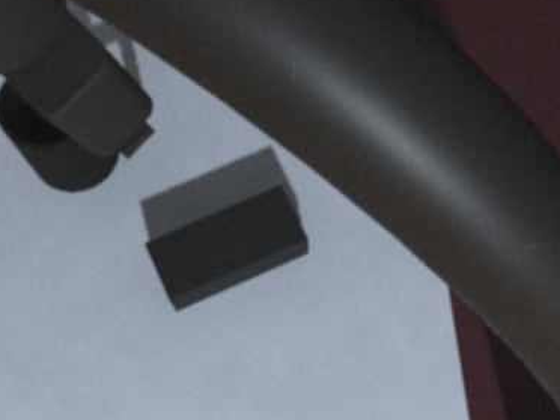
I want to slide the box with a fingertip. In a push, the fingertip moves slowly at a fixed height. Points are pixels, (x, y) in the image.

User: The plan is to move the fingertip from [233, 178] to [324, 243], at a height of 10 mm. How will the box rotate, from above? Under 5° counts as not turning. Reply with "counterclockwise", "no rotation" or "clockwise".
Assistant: clockwise
